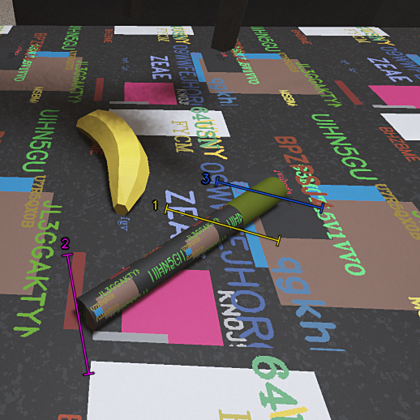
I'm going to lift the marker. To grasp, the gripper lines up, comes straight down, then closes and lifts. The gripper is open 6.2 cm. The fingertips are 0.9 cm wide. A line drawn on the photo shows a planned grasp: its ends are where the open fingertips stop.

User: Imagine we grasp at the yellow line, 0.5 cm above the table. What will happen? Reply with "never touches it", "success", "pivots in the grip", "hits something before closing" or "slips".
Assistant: success
